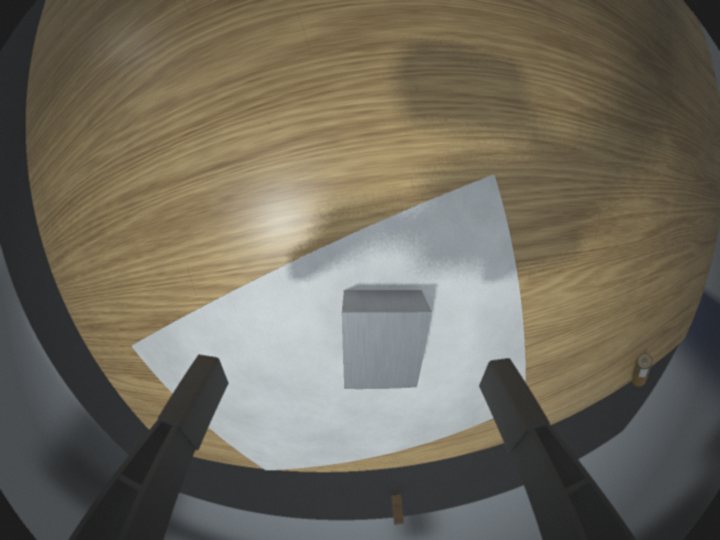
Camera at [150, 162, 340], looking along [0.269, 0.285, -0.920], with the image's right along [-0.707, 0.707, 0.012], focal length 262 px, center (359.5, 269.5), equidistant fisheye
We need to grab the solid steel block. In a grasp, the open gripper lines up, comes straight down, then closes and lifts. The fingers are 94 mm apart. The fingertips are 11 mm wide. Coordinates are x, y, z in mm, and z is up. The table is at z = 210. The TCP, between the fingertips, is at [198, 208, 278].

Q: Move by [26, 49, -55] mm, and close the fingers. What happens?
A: It's held firmly, and lifts cleanly.

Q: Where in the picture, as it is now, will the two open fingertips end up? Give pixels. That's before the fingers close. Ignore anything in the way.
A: [306, 372] and [452, 370]

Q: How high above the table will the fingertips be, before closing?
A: 13 mm

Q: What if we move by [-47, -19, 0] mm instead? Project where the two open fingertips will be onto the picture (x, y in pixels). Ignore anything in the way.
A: [248, 245] and [564, 254]

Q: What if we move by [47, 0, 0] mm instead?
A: [188, 410] and [388, 431]

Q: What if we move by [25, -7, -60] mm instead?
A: [236, 311] and [398, 316]

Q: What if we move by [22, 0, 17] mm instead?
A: [189, 422] and [445, 440]

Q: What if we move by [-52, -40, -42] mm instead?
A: [257, 170] and [486, 177]

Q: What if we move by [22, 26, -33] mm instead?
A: [271, 374] and [447, 375]

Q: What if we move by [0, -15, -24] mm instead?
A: [219, 312] and [444, 317]
